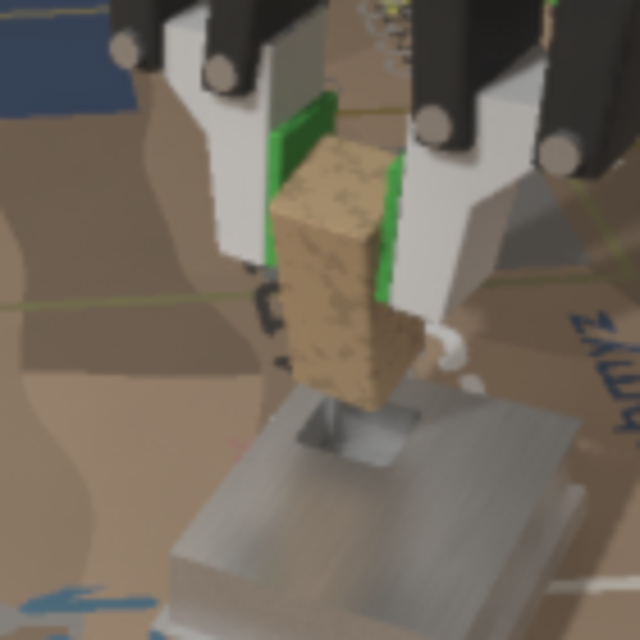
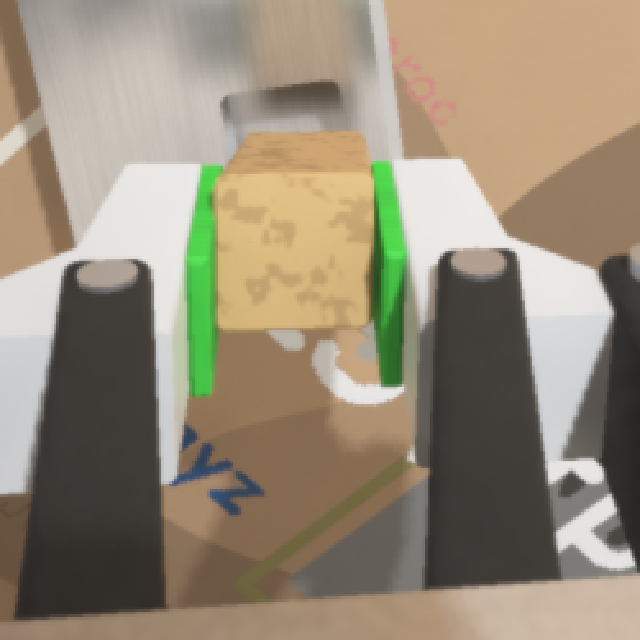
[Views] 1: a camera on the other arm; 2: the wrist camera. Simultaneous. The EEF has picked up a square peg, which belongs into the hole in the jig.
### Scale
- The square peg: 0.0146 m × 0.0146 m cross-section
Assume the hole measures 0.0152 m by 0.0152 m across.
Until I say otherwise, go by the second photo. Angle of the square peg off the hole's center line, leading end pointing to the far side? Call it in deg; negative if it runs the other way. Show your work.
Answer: Leading end at (305, 190)
30 mm back along its center line: (296, 238)
If it were straight, that would be at (308, 326)
The difference has a component of 80.6 px to the near side
At about 8.93 px/mm, that's 80.6 / 8.93 = 9.0 mm
Its back end leans asin(9.0 / 30) = 17° that way, so its leading end points to the far side
Answer: 17

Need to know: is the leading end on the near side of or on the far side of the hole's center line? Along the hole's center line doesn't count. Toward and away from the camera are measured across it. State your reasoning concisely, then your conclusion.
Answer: The second photo: leading end at (305, 190), hole at (287, 141)
The first photo: leading end at (358, 362), hole at (358, 426)
Let g be the gap along the axis, d the offset away from the second photo's camera, and s the offset to the right in the second photo
s ≈ 2.2 mm
In the second photo it looks 6.0 mm out along the axis: 0.41 g + 0.91 d - 0.02 s = 6.0
In the first photo it looks 9.5 mm out along the axis: 0.8 g + 0.54 d + 0.27 s = 9.5
Solving: g = 9.6 mm, d = 2.3 mm
Answer: far side

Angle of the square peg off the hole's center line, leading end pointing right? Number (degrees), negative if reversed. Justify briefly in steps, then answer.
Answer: Leading end at (305, 190)
30 mm back along its center line: (296, 238)
If it were straight, that would be at (308, 326)
The difference has a component of 11.1 px left
At about 10.29 px/mm, that's 11.1 / 10.29 = 1.1 mm
Its back end leans asin(1.1 / 30) = 2° that way, so its leading end points right
Answer: 2

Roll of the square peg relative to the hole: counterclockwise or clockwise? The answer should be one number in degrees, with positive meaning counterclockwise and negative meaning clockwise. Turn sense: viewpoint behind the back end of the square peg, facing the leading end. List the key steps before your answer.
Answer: Across its leading end, its midline runs from (244, 191) to (365, 189)
Matched to the hole, that would run from (245, 199) to (364, 181)
So it's rolled about 8° clockwise
Answer: -8

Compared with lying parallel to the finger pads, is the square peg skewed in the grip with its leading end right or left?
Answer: right

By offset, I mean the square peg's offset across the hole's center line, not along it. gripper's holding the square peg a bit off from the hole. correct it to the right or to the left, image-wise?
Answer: to the left

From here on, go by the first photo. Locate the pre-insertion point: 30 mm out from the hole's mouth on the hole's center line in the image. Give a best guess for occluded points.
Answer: (375, 253)

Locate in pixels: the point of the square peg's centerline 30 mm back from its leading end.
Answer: (347, 219)

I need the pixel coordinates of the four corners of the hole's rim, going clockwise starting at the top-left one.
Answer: (331, 388), (425, 411), (388, 468), (291, 441)

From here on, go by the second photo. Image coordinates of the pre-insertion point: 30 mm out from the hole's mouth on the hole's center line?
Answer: (286, 257)

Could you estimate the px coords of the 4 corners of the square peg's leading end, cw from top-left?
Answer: (245, 131), (365, 130), (365, 248), (244, 250)

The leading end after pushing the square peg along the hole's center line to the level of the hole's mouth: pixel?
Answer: (304, 156)

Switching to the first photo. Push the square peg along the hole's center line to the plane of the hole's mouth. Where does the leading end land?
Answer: (353, 414)

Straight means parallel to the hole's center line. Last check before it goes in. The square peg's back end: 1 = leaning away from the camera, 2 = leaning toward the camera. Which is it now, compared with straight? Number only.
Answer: 2

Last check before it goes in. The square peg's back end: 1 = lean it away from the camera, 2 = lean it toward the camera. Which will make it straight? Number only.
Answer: 1

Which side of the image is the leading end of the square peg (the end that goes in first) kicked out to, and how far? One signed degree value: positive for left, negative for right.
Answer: -6°
